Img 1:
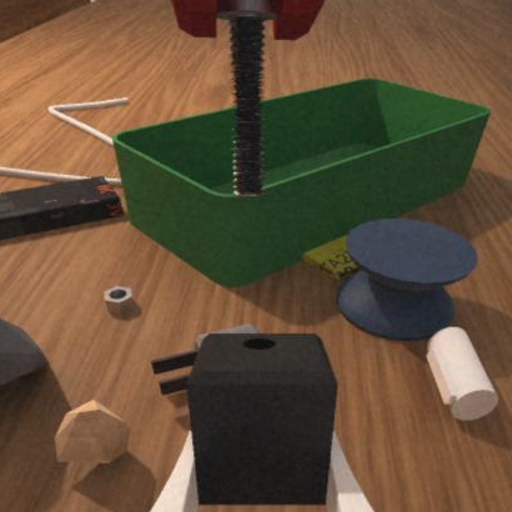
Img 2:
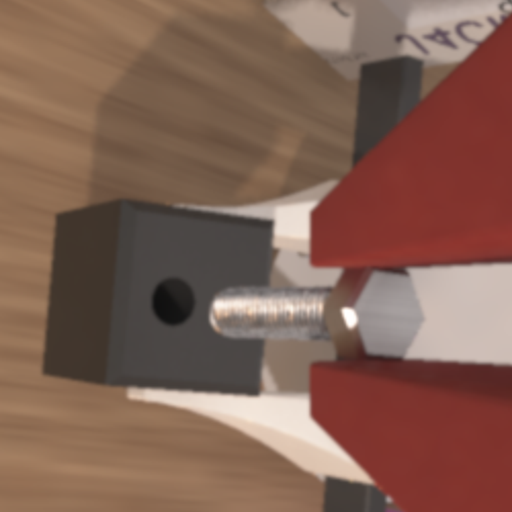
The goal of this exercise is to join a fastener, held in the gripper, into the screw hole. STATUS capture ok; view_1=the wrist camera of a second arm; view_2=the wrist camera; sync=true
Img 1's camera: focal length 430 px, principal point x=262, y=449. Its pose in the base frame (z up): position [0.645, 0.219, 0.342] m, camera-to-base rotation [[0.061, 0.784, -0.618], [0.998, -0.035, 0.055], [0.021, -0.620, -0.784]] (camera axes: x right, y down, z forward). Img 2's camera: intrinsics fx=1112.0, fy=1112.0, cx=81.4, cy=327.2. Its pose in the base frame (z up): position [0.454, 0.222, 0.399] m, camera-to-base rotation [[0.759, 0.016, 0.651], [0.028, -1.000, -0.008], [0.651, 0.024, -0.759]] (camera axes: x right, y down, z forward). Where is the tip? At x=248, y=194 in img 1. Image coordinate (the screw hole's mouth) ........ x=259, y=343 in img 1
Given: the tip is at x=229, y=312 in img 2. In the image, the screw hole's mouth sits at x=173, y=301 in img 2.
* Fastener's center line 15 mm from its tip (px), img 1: x=247, y=92
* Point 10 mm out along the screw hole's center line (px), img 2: x=204, y=301
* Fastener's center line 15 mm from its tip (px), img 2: x=306, y=313
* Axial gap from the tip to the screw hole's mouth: 27 mm
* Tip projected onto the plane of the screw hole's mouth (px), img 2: x=138, y=311
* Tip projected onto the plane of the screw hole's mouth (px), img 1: x=250, y=335
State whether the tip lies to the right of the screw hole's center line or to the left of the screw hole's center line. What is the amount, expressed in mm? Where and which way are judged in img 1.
2 mm left
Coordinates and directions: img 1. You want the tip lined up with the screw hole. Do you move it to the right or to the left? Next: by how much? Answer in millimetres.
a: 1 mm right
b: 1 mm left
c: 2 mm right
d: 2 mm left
c
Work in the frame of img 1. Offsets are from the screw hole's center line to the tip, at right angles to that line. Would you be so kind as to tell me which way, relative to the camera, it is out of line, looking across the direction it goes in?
Away from the camera
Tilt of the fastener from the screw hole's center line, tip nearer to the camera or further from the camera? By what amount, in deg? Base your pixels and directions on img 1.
6° further
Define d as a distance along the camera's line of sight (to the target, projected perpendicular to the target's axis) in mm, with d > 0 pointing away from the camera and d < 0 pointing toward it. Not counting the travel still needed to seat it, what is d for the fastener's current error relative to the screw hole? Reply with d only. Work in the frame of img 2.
-6
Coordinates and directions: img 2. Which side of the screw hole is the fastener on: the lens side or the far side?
the lens side
